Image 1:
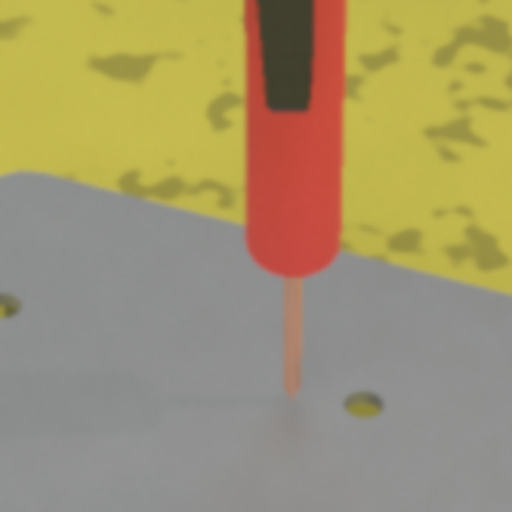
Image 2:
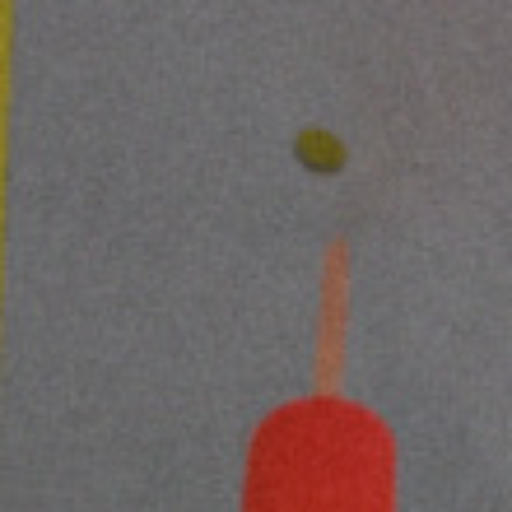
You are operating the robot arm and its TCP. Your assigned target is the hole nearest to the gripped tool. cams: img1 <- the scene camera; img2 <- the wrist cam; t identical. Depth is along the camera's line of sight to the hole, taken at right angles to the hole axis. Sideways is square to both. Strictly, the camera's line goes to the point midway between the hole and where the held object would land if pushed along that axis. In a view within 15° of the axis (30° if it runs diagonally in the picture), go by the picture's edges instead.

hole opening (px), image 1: (363, 404)
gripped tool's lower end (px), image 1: (291, 399)
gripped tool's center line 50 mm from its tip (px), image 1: (294, 125)
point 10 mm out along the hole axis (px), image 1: (366, 335)
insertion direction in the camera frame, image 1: [0.01, 0.84, 0.54]
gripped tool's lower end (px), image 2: (338, 236)
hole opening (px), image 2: (319, 151)
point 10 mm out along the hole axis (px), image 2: (278, 216)
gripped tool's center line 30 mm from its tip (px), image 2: (323, 451)
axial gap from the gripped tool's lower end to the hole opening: 0.2 mm
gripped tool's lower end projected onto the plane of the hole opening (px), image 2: (339, 235)
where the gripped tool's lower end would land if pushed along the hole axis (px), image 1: (291, 400)

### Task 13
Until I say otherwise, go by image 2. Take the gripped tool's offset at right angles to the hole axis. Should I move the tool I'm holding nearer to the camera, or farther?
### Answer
I should move it nearer.

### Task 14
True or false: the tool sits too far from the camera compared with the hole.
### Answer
True

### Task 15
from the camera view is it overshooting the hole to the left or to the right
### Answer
to the right

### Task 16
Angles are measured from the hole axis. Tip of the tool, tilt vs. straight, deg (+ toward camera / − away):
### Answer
-9°

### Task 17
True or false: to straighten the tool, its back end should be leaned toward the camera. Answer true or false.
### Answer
false

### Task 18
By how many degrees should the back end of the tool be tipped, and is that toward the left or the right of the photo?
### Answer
13°, toward the left.

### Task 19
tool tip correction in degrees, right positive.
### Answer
13

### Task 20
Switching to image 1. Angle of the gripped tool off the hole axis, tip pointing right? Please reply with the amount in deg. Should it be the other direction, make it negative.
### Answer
1
